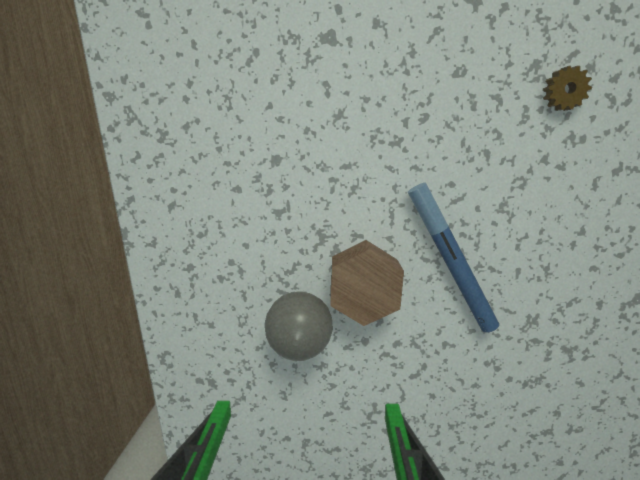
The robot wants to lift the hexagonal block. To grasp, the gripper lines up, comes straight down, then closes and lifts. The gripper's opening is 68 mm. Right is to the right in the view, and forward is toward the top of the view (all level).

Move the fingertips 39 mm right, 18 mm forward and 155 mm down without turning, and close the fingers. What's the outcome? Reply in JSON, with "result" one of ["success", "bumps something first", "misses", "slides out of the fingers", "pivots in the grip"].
{"result": "success"}

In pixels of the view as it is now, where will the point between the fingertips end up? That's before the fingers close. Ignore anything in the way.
[365, 264]

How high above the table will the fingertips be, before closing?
14 mm

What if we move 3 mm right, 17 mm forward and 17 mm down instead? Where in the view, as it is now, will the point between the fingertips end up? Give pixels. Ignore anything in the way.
[314, 354]

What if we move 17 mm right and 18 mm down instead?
[344, 385]

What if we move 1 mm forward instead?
[307, 408]

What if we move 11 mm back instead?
[307, 431]
